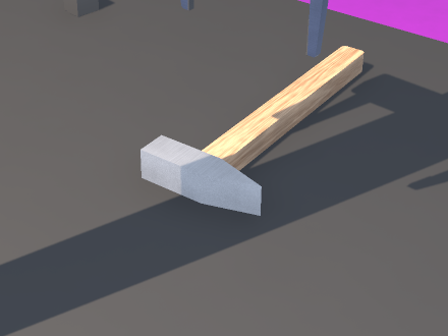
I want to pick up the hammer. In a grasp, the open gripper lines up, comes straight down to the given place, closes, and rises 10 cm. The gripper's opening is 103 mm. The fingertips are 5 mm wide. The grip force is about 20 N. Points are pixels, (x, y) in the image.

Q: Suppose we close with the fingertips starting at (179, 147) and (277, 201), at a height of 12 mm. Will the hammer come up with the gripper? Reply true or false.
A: true
